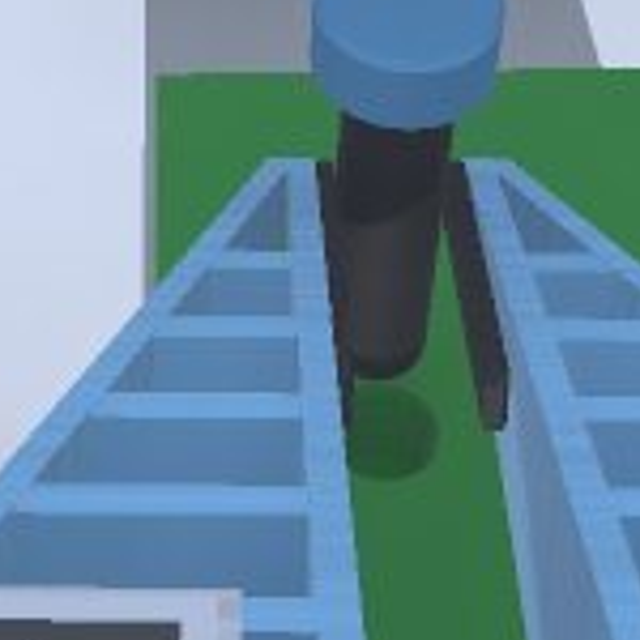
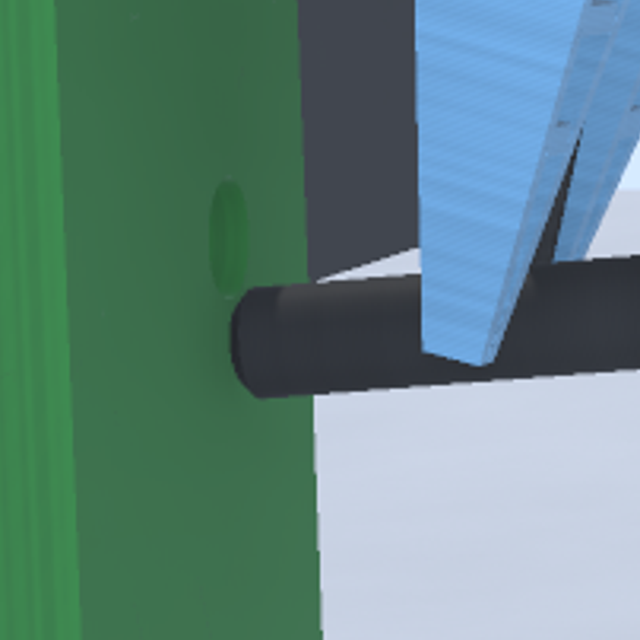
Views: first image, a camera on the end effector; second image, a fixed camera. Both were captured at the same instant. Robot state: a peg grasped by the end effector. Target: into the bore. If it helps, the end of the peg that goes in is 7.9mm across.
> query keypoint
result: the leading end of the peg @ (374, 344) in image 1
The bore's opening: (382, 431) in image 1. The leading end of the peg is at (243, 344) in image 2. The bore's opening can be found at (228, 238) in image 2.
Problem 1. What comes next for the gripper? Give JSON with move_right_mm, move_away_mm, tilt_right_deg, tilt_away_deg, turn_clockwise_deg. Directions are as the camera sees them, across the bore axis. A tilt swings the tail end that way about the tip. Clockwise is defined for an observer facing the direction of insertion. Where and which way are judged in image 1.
{"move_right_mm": 1.3, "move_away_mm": -7.4, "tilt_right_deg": 0, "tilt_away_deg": 4, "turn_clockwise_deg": 0}
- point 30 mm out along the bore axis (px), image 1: (411, 147)
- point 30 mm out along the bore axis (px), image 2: (638, 235)
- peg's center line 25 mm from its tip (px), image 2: (582, 316)
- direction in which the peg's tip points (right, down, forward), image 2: [-0.96, 0.10, 0.26]
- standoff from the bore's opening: 0.8 mm
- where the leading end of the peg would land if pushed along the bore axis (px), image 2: (233, 344)
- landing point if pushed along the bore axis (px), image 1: (373, 350)
